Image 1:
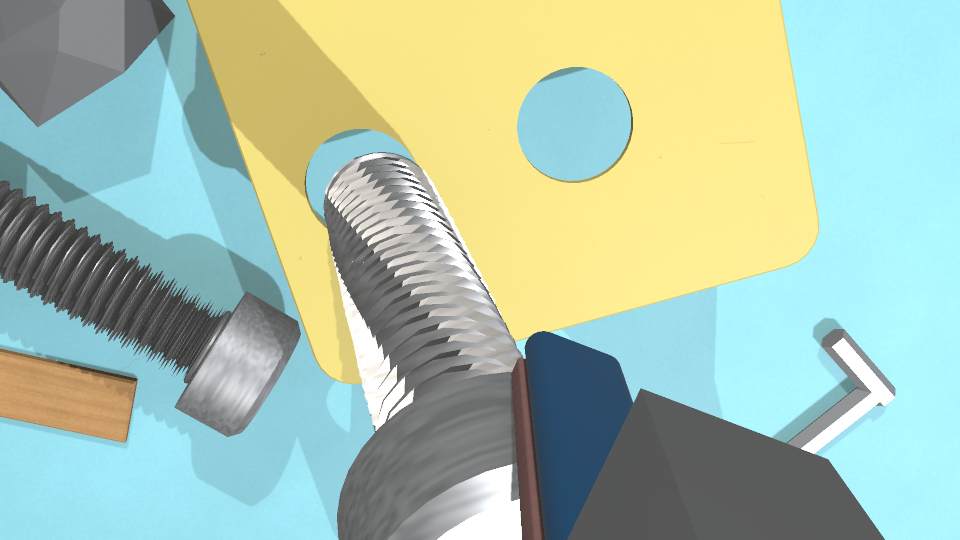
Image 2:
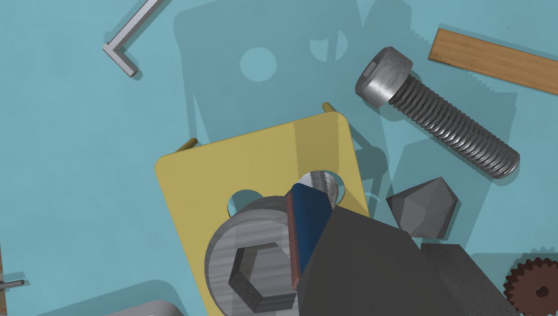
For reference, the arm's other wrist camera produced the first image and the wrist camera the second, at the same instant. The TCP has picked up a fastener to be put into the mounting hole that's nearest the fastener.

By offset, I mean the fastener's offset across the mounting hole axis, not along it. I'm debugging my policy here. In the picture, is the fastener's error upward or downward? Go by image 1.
Downward
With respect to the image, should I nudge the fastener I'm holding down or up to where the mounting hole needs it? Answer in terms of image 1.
up
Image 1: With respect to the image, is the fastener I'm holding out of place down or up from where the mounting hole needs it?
down
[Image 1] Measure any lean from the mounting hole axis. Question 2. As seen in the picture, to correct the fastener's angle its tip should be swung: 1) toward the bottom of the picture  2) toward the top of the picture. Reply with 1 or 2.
1
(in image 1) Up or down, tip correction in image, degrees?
Down 8.1°
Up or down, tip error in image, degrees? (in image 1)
Up 8.1°
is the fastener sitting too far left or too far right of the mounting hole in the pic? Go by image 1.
too far right
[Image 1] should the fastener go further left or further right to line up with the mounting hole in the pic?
further left
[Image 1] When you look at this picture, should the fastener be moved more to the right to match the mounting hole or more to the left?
left
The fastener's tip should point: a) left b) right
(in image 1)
b
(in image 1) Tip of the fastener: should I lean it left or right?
Right.
